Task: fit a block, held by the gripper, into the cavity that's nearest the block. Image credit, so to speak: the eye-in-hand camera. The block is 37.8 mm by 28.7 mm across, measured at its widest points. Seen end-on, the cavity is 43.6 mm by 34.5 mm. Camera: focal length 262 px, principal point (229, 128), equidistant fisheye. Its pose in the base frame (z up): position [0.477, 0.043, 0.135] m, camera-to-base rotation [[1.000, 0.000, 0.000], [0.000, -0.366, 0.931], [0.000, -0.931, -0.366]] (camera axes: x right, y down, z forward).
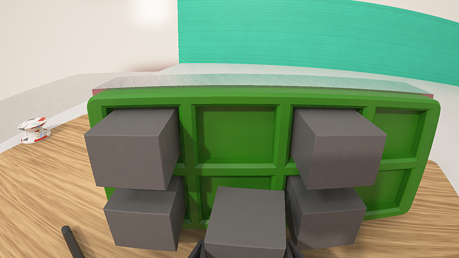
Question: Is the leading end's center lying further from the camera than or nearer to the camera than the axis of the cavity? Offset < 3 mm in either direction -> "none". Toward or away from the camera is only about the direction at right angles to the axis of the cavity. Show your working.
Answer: Leading end at (250, 205), cavity at (235, 201)
Gap along the axis ≈ 5.7 mm
Pushed straight in, it lands at (249, 199)
Its miss has a component of 0.9 px nearer to the camera
Scale that way ≈ 1.27 px/mm
Offset = 0.9 / 1.27 = 0.7 mm
So: none

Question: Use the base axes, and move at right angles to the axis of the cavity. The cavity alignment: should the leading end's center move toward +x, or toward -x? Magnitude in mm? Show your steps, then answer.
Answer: Move to the right ≈ -8.9 mm, along [1.00, 0.00, 0.08]
Move further from the camera ≈ 0.7 mm, along [0.08, 0.00, -1.00]
x: -8.9 × 1.0 + 0.7 × 0.08 = -8.8 mm
So: 8.8 mm -x

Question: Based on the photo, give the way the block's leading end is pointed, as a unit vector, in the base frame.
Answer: [0.13, 0.98, 0.14]

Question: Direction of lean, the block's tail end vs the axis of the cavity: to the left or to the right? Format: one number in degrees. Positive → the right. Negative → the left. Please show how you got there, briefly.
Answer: Leading end at (250, 205)
30 mm back along its center line: (245, 245)
If it were straight, that would be at (253, 240)
The difference has a component of 8.3 px to the left
At about 1.95 px/mm, that's 8.3 / 1.95 = 4.3 mm
Its tail end leans asin(4.3 / 30) = 8° that way, so its leading end points to the right
So: -8

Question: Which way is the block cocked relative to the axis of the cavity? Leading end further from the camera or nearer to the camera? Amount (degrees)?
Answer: 8 deg nearer

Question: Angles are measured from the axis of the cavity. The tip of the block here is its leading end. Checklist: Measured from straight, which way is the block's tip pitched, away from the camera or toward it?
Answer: The tip is pitched 8° toward the camera.

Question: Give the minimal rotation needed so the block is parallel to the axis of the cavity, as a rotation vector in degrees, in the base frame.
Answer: [-8, 0, 8]
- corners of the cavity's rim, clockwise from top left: (198, 178), (272, 178), (267, 221), (201, 221)
